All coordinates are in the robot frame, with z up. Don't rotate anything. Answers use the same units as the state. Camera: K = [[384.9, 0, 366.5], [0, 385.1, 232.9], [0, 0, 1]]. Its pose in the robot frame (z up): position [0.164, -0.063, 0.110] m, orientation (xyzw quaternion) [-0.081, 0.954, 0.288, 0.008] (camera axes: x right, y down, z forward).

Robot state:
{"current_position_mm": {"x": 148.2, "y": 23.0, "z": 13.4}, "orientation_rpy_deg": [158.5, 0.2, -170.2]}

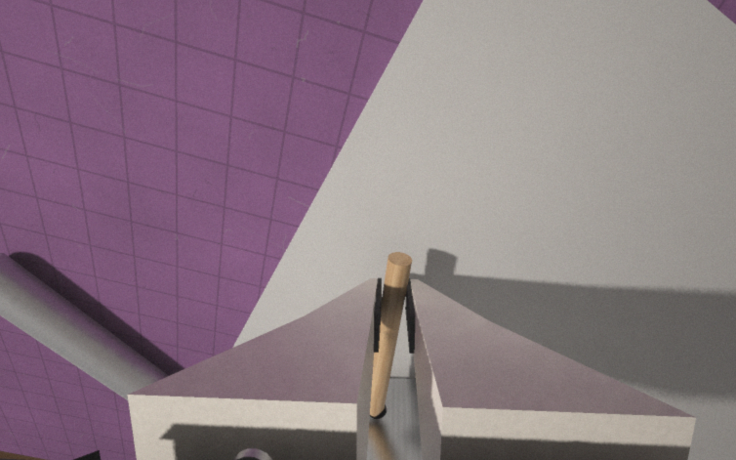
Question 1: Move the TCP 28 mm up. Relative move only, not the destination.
{"x": 0.0, "y": 0.0, "z": 28.0}
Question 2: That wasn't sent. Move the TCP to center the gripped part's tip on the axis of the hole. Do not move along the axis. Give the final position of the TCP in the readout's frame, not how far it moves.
{"x": 147.2, "y": 22.8, "z": 10.1}
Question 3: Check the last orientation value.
[158.5, 0.2, -170.2]
